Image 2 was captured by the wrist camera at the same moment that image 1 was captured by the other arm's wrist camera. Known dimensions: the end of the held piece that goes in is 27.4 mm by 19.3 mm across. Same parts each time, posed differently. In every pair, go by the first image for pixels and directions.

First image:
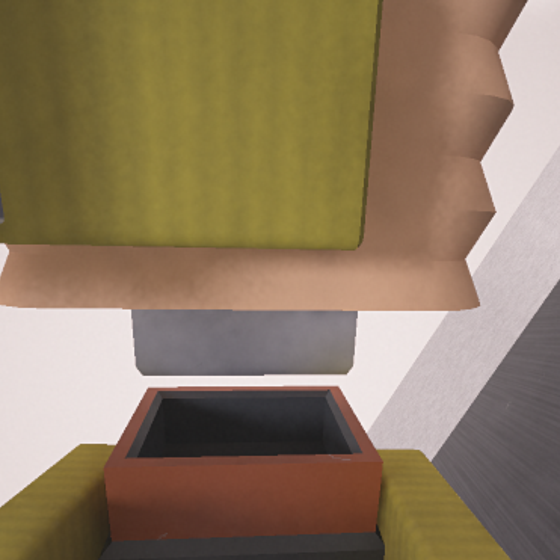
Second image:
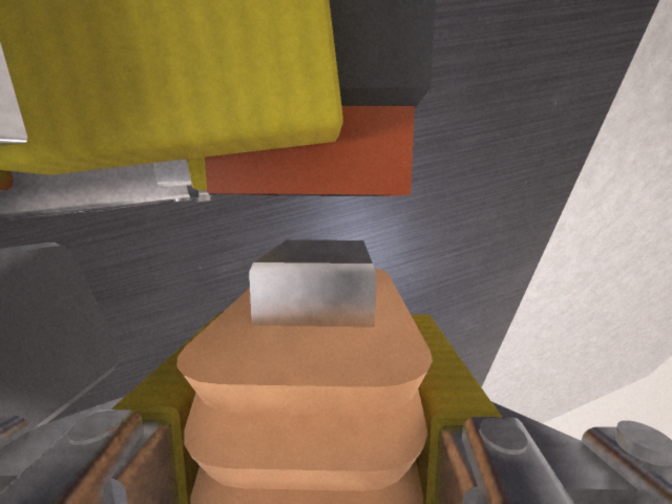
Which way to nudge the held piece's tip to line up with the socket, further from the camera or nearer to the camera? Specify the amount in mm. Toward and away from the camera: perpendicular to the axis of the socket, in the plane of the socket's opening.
0.0 mm
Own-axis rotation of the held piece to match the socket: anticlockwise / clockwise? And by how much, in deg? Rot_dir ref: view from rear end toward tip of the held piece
0°
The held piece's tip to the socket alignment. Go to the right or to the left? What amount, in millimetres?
0.0 mm
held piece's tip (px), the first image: x=245, y=354
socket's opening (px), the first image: x=245, y=417
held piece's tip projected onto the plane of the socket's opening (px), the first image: x=245, y=417
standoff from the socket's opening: 10.3 mm

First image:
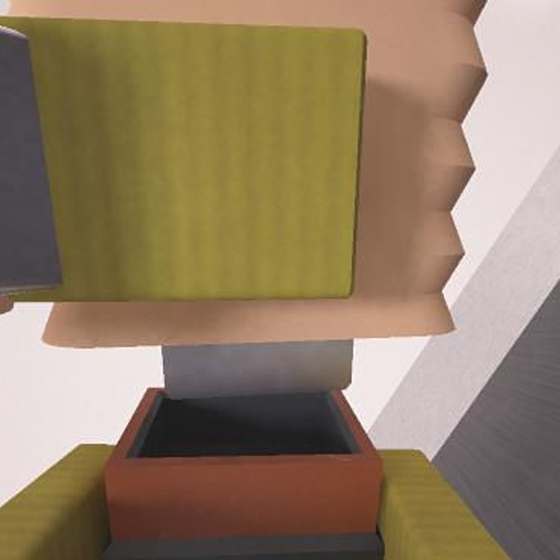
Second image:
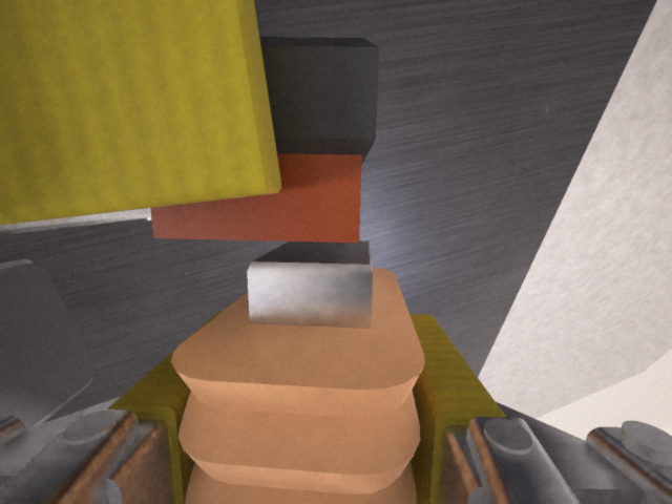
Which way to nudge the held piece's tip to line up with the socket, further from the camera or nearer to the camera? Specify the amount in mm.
7.2 mm nearer
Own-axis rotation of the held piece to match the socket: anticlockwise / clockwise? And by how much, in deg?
4° clockwise
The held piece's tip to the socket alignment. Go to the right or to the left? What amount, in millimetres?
1.4 mm left
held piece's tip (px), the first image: x=254, y=374
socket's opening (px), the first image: x=245, y=417
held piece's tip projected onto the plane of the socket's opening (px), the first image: x=254, y=399
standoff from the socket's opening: 4.6 mm

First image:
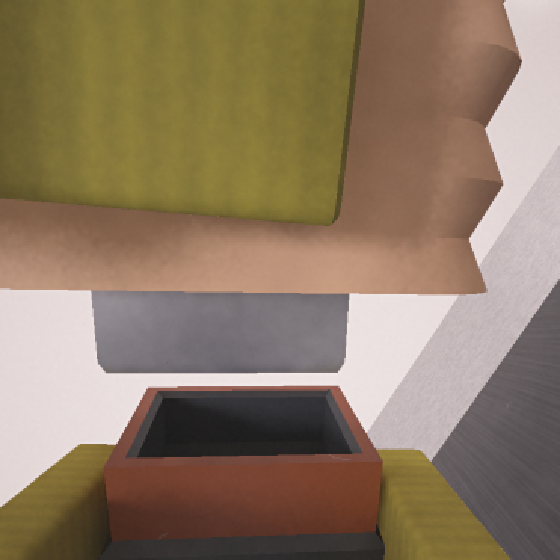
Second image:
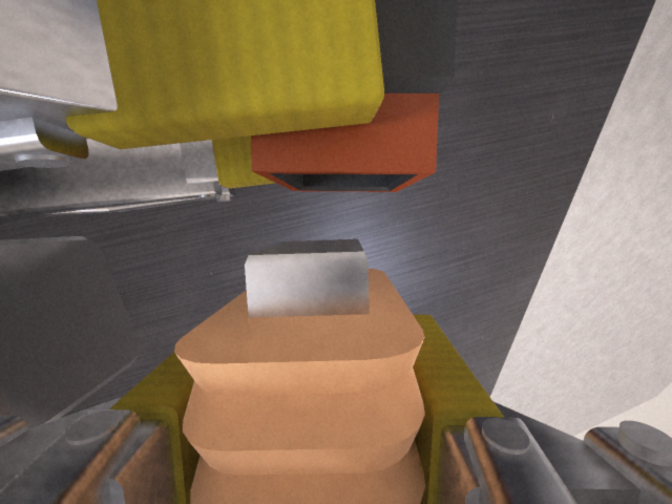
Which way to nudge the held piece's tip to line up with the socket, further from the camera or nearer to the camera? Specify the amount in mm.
5.8 mm further
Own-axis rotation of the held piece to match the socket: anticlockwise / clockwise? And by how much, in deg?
0°
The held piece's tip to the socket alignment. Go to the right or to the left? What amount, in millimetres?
2.7 mm right
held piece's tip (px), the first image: x=226, y=353
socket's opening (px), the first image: x=245, y=417
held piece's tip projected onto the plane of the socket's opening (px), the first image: x=227, y=435
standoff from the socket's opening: 12.3 mm

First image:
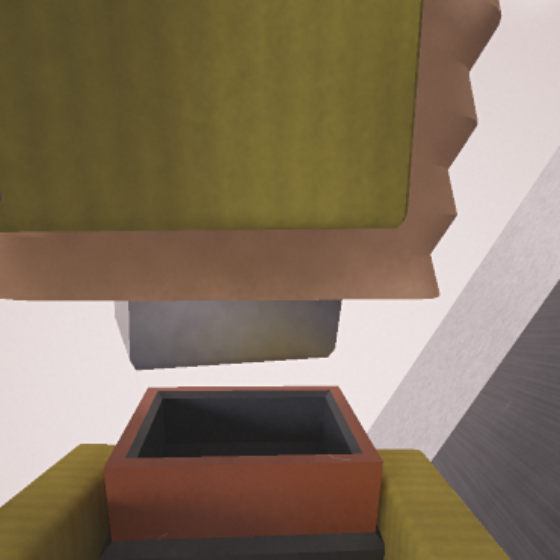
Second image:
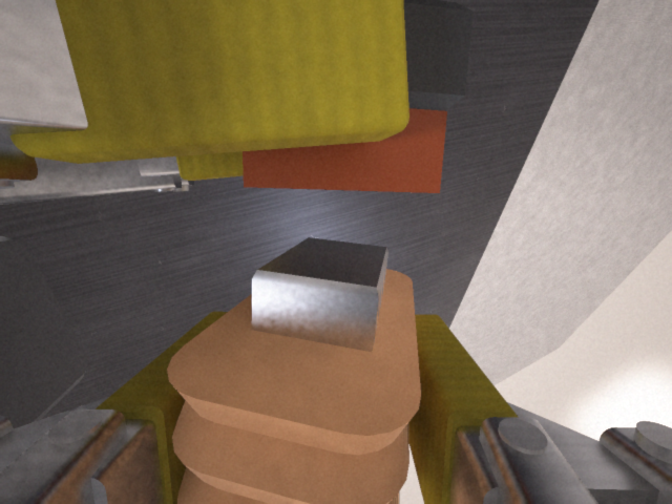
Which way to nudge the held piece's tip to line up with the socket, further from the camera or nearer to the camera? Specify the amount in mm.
0.4 mm nearer
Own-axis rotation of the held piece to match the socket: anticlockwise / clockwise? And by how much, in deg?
20° clockwise
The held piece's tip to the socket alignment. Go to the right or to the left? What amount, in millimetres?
3.8 mm right
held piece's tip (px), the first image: x=220, y=341
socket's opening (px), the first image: x=245, y=417
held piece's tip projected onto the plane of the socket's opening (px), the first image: x=221, y=417
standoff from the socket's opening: 12.2 mm
